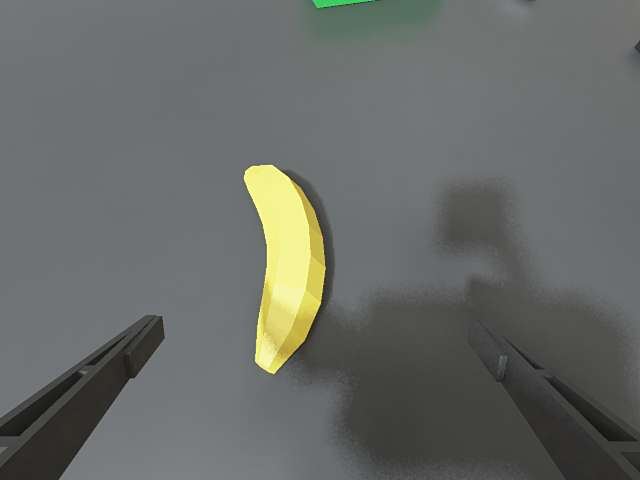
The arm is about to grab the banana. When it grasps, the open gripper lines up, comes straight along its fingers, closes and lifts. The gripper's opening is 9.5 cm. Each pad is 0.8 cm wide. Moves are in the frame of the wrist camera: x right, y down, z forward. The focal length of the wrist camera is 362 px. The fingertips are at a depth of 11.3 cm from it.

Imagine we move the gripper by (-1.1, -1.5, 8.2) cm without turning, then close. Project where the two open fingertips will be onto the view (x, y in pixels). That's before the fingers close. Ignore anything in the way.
(208, 262) and (385, 264)

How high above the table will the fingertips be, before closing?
0.8 cm

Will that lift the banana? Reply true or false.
true

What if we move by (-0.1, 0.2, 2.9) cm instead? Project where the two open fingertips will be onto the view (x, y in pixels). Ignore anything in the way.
(193, 314) and (435, 316)

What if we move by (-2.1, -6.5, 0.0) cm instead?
(95, 118) and (399, 122)

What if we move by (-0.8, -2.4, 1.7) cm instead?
(162, 248) and (426, 251)

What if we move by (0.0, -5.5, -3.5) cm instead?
(95, 111) and (533, 117)

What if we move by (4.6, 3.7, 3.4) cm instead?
(312, 396) and (545, 398)

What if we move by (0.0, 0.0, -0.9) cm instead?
(151, 333) and (480, 337)

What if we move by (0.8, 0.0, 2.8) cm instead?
(216, 309) and (460, 312)

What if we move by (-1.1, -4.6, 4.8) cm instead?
(186, 197) and (399, 200)
